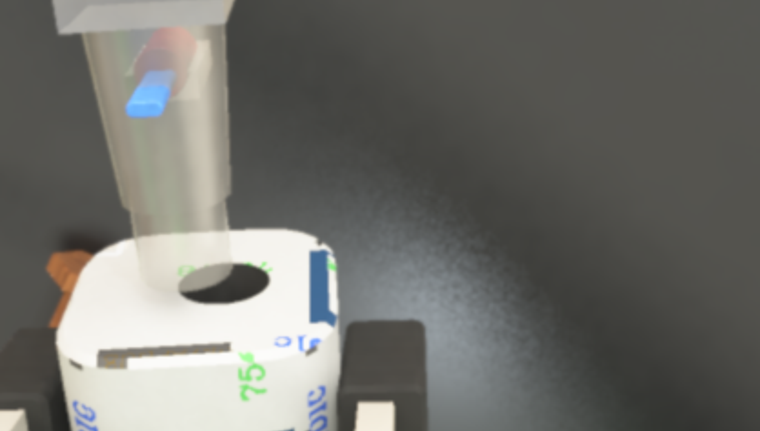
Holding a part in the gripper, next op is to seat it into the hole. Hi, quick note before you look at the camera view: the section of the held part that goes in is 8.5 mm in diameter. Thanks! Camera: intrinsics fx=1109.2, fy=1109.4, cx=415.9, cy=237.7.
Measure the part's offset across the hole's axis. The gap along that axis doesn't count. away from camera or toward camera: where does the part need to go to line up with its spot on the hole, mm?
away from camera, 1.4 mm

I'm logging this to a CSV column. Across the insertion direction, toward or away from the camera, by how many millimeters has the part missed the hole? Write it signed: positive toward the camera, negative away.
1.4

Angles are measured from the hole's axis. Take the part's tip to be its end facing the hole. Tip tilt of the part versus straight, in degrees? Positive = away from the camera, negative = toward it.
-3°

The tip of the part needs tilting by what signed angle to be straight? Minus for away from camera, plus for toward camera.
-3°

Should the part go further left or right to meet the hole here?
right

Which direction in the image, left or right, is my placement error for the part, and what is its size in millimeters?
Left, 3.3 mm

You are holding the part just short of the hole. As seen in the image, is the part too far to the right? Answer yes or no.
No
